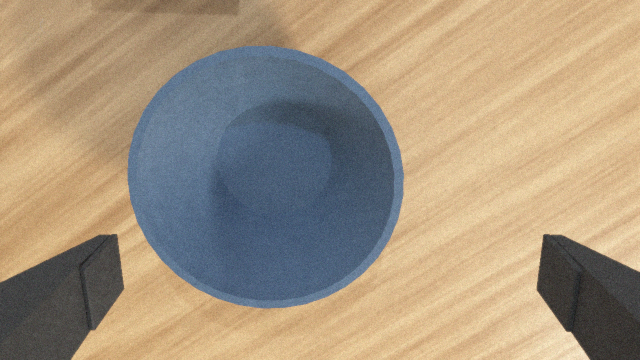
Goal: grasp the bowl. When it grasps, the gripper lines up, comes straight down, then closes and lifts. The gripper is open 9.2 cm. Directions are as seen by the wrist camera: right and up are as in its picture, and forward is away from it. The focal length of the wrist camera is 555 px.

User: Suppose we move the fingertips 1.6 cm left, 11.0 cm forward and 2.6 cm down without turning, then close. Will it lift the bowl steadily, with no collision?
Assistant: No

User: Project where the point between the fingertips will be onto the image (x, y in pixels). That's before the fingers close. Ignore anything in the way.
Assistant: (285, 285)
